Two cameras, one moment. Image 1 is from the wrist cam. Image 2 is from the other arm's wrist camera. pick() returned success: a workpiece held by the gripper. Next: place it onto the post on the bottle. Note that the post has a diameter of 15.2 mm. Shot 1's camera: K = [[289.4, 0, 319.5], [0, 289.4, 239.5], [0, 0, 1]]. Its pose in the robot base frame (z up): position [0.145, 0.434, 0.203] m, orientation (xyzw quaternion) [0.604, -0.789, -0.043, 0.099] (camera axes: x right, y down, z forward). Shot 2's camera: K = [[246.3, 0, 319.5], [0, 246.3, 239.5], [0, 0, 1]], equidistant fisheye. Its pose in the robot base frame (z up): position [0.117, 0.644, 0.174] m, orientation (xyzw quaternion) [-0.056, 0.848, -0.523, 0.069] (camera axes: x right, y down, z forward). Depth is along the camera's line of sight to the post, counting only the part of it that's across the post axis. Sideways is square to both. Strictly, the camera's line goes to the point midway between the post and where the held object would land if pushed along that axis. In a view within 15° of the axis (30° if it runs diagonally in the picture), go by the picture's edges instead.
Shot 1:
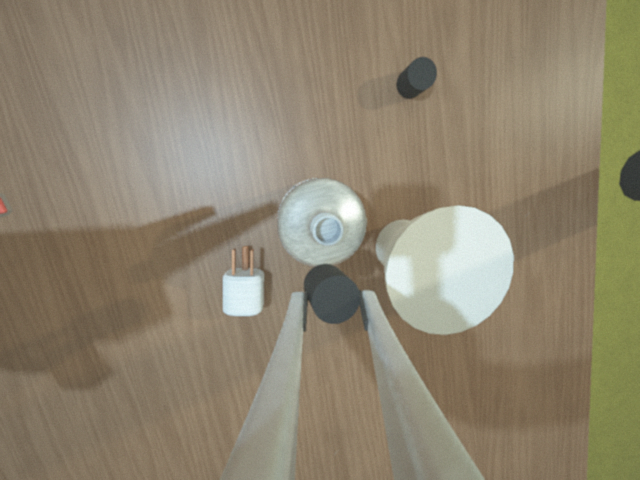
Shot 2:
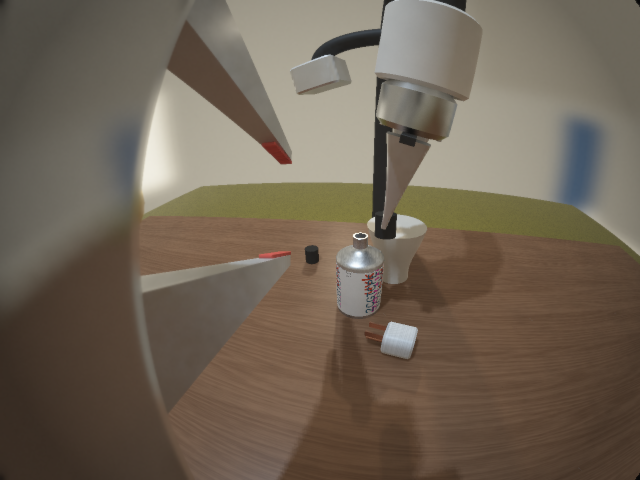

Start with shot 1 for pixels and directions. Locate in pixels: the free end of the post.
(328, 230)
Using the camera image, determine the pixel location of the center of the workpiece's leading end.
(324, 284)
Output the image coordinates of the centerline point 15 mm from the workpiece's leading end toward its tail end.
(332, 294)
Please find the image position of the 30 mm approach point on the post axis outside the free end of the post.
(338, 243)
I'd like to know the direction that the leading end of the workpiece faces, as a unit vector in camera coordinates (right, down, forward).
[-0.21, -0.15, 0.97]
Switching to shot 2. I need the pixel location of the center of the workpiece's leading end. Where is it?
(385, 235)
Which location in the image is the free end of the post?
(360, 235)
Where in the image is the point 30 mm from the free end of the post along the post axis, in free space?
(360, 207)
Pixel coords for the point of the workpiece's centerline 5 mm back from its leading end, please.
(385, 230)
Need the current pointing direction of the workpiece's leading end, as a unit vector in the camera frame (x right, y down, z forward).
[0.05, 0.94, 0.34]
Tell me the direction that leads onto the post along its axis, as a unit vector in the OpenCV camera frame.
[0.06, 0.89, 0.44]
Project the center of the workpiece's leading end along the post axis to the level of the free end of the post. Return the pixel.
(384, 240)
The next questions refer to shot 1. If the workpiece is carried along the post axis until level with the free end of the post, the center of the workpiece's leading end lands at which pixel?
(323, 281)
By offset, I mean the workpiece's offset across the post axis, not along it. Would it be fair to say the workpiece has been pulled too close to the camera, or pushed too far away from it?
pushed
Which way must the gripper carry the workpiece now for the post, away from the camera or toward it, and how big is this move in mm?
Toward the camera, 22 mm.
